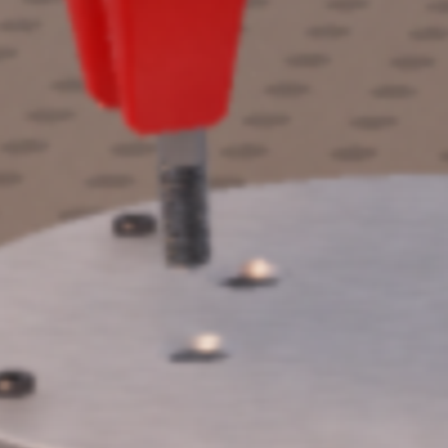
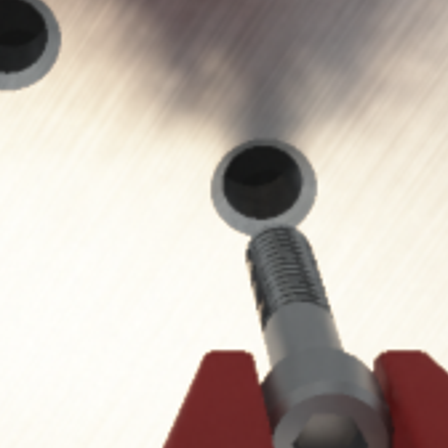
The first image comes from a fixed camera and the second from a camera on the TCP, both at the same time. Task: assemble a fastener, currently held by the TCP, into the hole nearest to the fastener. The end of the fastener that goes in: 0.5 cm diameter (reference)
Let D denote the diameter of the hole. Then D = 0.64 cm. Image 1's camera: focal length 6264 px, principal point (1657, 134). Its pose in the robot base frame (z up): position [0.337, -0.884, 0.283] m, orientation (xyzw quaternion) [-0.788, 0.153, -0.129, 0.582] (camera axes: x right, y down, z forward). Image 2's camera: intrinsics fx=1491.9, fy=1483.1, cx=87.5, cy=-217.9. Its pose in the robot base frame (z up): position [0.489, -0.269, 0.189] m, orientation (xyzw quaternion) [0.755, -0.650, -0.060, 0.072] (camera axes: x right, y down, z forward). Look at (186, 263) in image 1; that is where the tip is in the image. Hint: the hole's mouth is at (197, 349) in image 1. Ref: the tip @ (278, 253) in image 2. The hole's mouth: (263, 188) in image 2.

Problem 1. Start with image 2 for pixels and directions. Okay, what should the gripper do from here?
Shift the fastener 0.6 mm closer to the camera. Then guide it straight in.
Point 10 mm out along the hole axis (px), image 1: (192, 253)
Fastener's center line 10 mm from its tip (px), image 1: (182, 166)
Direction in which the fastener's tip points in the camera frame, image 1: [-0.03, 0.96, 0.29]
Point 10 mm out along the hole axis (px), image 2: (280, 251)
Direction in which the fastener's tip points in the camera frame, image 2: [-0.01, -0.19, 0.98]
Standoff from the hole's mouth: 9.0 mm
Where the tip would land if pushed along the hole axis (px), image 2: (263, 196)
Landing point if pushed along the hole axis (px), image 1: (190, 350)
